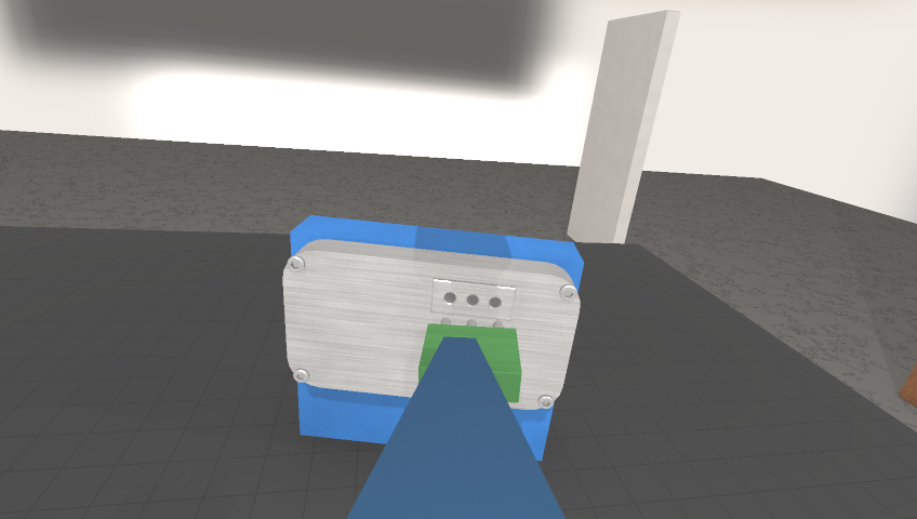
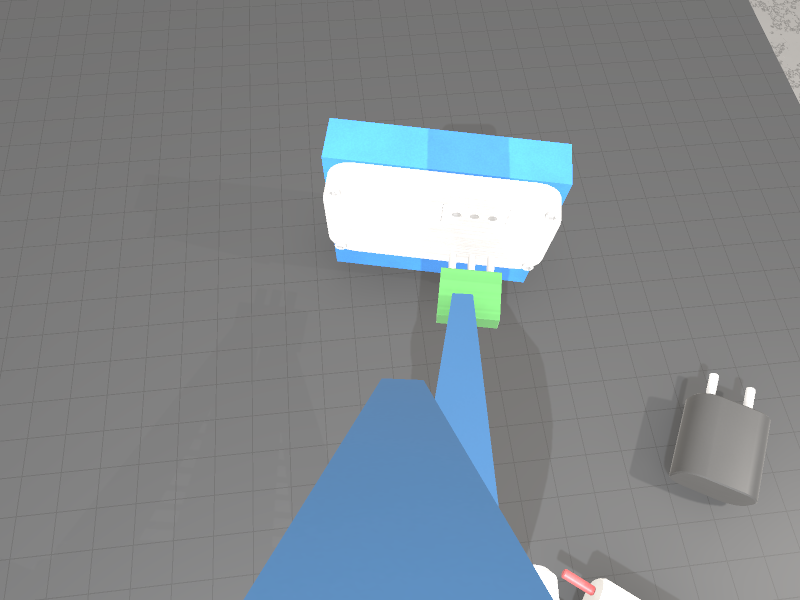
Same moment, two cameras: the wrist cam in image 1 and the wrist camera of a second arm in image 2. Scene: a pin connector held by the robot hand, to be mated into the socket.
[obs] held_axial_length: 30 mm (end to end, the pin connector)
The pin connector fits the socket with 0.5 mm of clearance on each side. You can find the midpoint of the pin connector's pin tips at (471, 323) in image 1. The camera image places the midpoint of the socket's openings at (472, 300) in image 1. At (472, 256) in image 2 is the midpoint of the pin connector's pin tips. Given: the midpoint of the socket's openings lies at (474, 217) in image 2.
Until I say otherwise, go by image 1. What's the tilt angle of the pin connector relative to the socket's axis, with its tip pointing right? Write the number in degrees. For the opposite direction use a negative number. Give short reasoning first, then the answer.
Tip at (471, 323)
10 mm back along its center line: (471, 341)
If it were straight, that would be at (471, 341)
The difference has a component of 0.0 px right
At about 3.5 px/mm, that's 0.0 / 3.5 = 0.0 mm
Its back end leans asin(0.0 / 10) = 0° that way
=> 0
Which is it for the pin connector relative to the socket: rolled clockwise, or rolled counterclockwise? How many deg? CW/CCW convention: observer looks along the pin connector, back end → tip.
counterclockwise, 3°
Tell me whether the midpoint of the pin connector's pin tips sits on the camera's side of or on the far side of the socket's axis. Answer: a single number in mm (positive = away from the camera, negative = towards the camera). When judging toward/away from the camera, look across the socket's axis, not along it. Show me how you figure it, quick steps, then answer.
Image 1: tip at (471, 323), socket at (472, 300)
Image 2: tip at (472, 256), socket at (474, 217)
Let g be the gap along the axis, d the offset away from image 1's camera, and s the offset to the right in image 1
s ≈ 0.1 mm
In image 1 it looks 7.0 mm out along the axis: 0.46 g + 0.89 d = 7.0
In image 2 it looks 16.1 mm out along the axis: 0.84 g + 0.54 d + 0.02 s = 16.1
Solving: g = 21.1 mm, d = -3.1 mm
=> -3.1
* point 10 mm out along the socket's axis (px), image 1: (472, 314)
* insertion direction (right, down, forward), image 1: [0.05, -0.37, 0.93]
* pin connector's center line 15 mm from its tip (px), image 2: (469, 287)
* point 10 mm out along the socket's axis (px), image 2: (473, 237)
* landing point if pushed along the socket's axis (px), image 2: (475, 213)
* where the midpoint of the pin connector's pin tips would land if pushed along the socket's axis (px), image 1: (473, 293)
